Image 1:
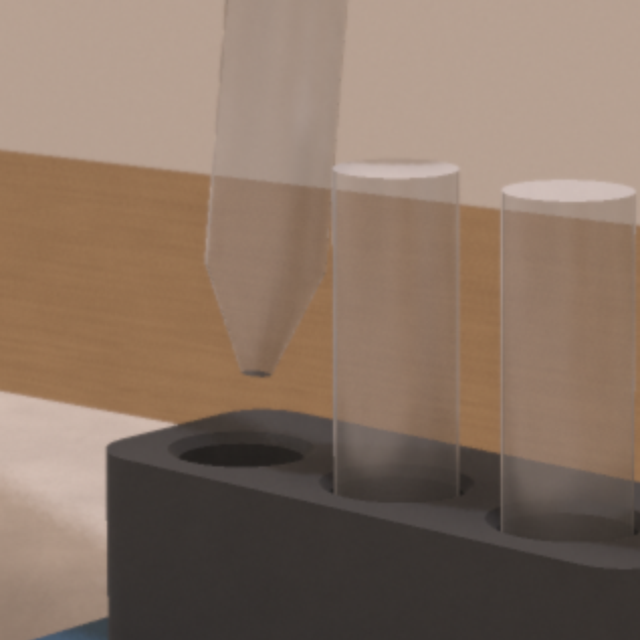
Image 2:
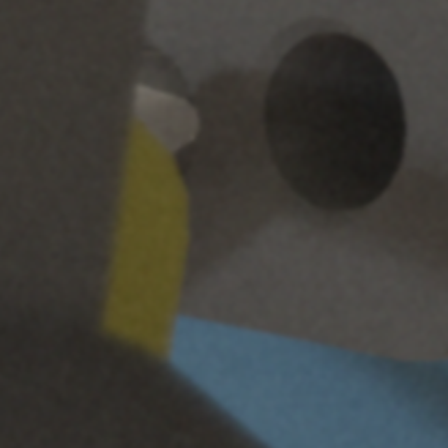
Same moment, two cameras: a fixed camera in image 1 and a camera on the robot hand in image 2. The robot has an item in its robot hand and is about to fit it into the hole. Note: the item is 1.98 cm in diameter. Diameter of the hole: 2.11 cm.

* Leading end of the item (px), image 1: (256, 373)
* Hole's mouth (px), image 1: (241, 448)
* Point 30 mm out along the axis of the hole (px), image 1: (239, 270)
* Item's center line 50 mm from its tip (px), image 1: (280, 70)
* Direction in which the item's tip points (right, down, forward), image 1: [-0.07, 0.99, 0.11]
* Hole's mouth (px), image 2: (317, 122)
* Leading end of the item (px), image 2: (184, 120)
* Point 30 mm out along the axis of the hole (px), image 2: (77, 136)
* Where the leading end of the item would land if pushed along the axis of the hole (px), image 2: (288, 114)
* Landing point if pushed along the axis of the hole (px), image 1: (257, 454)
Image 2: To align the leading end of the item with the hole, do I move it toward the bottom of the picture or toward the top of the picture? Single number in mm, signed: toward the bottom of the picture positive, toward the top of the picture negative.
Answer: 1
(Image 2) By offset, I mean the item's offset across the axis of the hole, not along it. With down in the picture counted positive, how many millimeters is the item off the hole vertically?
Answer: -1 mm
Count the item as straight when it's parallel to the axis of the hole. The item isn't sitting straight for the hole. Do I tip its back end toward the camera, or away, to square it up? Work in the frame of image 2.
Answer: Toward
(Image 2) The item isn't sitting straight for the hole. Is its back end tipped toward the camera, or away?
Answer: Away
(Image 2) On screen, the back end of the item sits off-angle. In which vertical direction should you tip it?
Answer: Up
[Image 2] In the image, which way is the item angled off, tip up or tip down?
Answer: Tip up
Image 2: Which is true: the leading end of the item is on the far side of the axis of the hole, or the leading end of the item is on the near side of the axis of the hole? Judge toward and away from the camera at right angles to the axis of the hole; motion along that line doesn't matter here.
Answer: Far side
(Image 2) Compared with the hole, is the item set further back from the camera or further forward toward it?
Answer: Further back
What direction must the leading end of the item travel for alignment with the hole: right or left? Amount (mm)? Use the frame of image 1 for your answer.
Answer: Left, 3 mm
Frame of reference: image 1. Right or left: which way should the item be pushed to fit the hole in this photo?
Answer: It should be pushed to the left.
